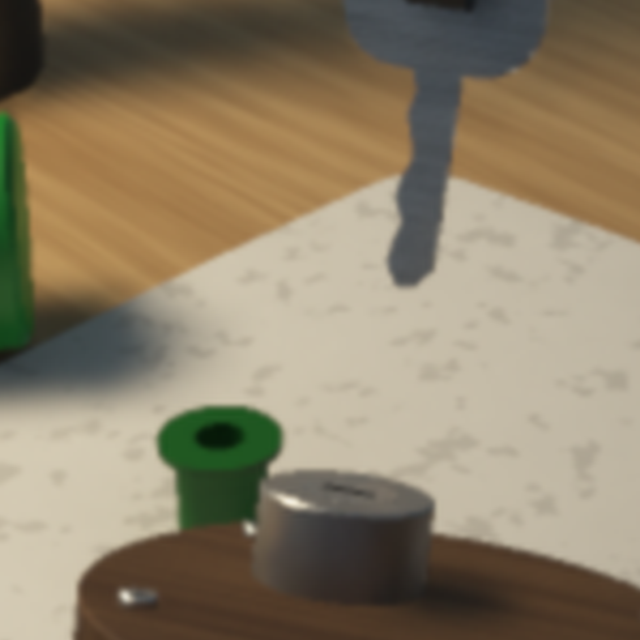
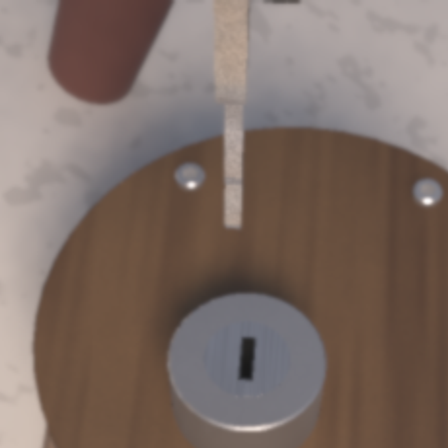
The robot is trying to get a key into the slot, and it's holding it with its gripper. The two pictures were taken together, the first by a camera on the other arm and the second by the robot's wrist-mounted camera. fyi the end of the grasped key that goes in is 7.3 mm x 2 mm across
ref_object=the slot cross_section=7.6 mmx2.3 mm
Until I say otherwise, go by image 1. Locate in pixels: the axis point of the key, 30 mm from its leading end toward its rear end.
[436, 69]

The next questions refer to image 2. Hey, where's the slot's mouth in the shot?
[247, 358]

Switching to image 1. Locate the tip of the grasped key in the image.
[404, 287]

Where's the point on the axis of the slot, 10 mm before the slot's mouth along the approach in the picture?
[357, 420]

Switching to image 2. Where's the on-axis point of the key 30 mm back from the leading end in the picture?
[234, 40]

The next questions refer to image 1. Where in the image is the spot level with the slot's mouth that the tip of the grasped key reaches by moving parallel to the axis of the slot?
[378, 492]

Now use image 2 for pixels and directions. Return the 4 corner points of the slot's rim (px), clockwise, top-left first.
[241, 336], [256, 337], [252, 381], [237, 379]

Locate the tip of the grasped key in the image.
[233, 221]

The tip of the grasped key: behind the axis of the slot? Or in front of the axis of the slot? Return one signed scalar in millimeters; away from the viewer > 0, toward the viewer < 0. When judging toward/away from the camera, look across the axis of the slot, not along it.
3.6

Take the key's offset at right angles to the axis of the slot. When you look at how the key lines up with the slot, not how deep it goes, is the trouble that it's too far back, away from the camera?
Yes

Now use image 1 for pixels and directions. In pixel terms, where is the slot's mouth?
[349, 491]

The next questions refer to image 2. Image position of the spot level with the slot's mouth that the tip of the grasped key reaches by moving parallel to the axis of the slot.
[233, 338]

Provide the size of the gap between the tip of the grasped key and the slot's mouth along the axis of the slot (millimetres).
29.1 mm

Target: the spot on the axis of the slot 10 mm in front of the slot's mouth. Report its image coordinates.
[248, 323]

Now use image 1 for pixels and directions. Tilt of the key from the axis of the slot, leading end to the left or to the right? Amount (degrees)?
left, 1°
